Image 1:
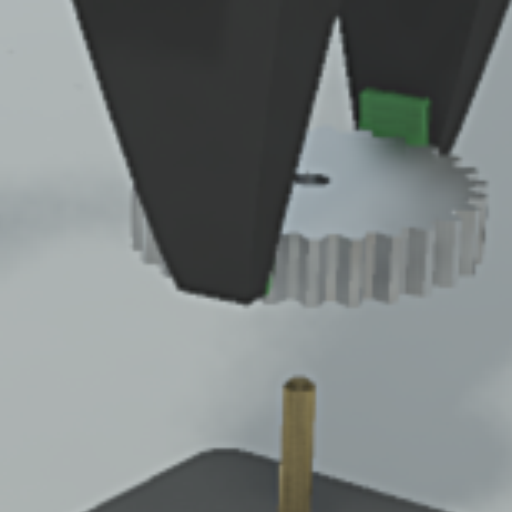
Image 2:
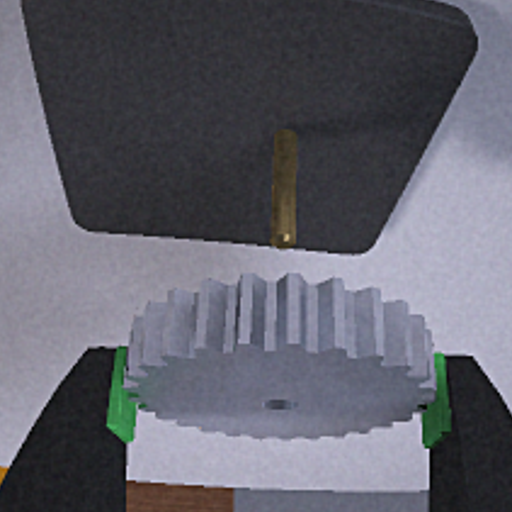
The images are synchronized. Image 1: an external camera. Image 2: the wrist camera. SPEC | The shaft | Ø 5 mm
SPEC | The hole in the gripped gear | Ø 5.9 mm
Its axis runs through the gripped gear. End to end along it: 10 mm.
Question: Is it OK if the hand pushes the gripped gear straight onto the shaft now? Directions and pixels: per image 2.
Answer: Yes. It's lined up and straight, so guide it straight on.
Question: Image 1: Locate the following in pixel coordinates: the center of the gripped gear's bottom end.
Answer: (307, 244)
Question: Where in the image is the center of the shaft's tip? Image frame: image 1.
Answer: (300, 380)
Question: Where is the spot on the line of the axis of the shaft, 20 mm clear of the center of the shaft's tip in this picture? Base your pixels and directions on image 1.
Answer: (305, 254)
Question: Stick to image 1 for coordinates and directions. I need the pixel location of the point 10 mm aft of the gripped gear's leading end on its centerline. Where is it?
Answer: (310, 180)
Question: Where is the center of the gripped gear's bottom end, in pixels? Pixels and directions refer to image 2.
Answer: (280, 349)
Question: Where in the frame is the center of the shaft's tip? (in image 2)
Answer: (283, 245)
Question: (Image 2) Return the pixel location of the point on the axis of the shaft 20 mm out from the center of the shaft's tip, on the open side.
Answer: (281, 341)
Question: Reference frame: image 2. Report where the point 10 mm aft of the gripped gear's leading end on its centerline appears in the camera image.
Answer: (279, 404)
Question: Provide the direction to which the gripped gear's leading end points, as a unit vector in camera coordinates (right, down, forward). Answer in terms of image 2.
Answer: [0.02, -0.91, 0.41]
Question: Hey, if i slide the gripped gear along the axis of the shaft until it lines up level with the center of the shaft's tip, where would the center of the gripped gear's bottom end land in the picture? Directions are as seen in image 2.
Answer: (283, 246)
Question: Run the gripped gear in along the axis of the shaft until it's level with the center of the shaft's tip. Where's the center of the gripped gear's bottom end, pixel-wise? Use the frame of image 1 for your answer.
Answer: (301, 380)
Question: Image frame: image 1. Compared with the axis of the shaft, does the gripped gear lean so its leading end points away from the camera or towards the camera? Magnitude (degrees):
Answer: 0 degrees
